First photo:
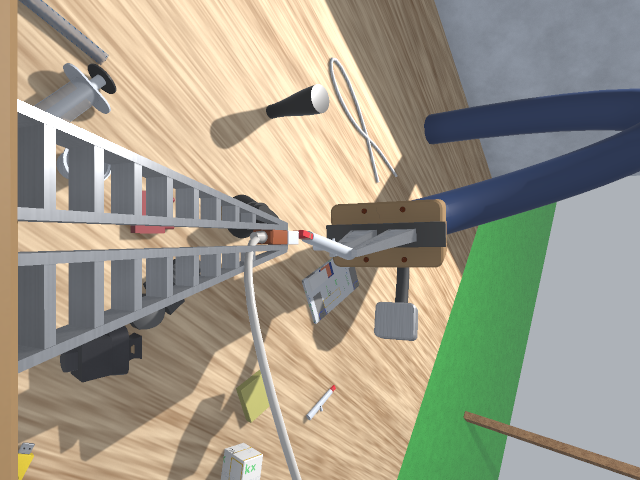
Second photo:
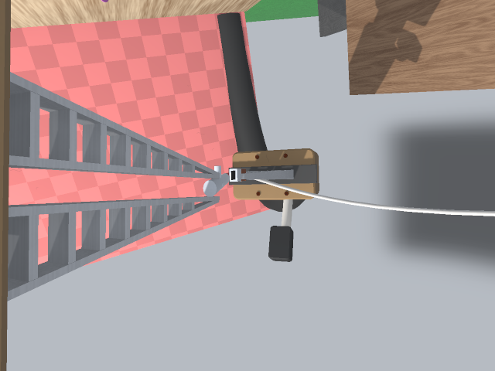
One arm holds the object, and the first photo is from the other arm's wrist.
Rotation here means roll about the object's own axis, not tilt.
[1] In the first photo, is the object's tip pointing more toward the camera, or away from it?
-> Toward
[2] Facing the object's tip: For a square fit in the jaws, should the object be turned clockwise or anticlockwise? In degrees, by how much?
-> 1 deg anticlockwise
